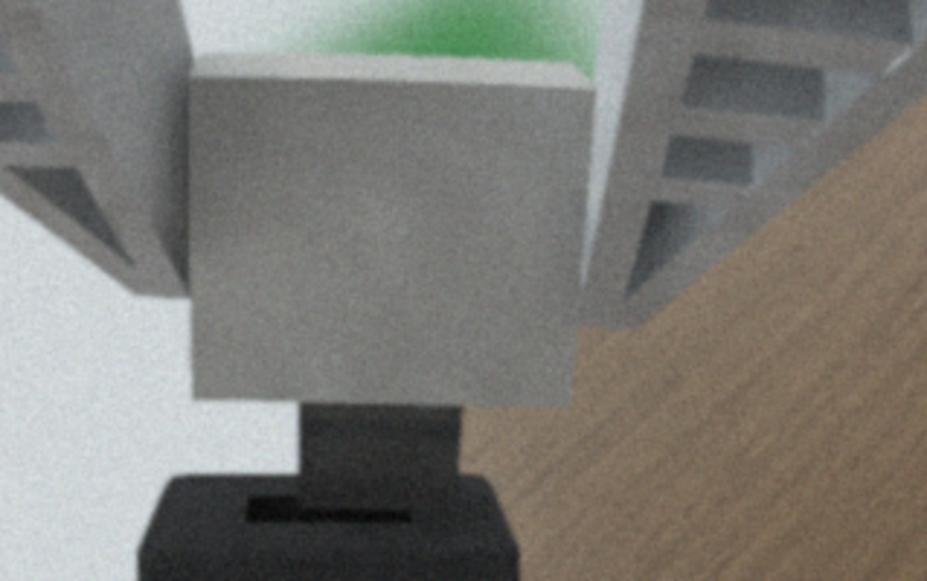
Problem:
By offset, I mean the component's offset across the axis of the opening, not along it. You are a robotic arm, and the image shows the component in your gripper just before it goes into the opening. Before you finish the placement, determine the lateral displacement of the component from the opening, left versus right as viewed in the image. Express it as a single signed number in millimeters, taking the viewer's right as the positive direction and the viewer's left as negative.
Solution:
+3.1 mm

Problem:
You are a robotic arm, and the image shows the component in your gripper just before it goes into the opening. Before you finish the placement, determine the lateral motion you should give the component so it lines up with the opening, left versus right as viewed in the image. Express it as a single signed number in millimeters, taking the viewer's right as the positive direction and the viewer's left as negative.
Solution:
-3.1 mm

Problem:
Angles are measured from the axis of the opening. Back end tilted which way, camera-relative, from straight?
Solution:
Toward the camera.

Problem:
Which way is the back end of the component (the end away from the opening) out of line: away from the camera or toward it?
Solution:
Toward it

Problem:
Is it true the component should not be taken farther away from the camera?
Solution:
Yes

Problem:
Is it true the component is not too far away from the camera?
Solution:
No

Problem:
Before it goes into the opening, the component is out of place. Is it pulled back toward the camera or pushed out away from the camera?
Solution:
Pushed out

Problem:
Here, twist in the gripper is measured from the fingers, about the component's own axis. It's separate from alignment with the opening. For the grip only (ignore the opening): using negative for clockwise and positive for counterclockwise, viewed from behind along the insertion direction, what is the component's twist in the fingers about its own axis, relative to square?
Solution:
8°

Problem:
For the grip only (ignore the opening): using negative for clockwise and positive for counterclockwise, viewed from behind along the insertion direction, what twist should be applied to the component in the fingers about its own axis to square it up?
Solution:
-8°

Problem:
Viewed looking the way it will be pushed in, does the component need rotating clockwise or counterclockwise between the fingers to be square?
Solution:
clockwise

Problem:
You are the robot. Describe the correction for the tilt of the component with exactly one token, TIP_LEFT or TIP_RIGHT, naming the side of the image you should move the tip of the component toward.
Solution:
TIP_RIGHT
